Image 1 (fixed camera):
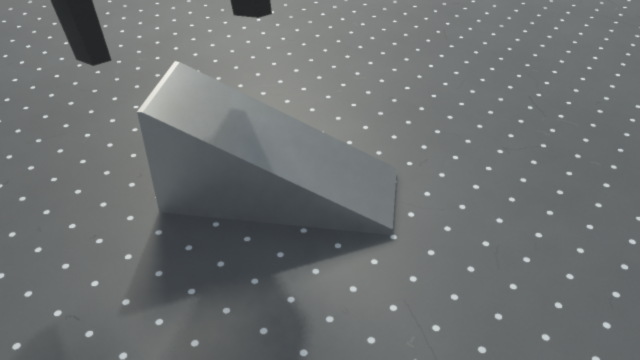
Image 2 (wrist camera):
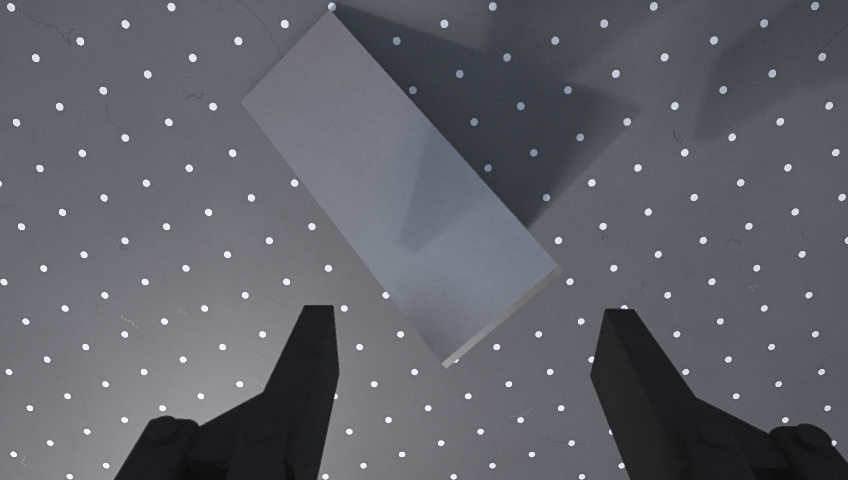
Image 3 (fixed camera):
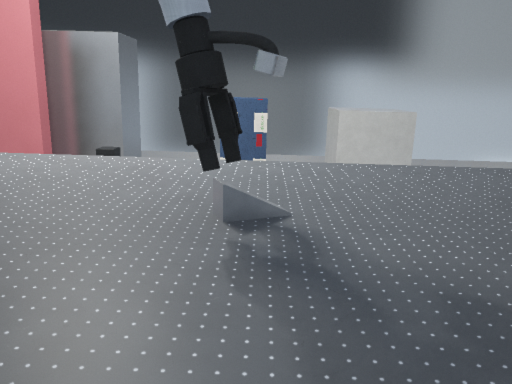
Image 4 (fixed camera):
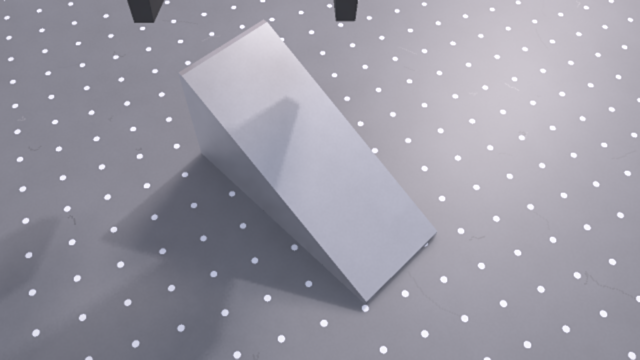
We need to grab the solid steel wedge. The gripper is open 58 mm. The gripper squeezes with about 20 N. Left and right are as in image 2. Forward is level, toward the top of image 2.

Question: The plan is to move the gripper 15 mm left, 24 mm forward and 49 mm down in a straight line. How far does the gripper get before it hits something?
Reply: About 21 mm
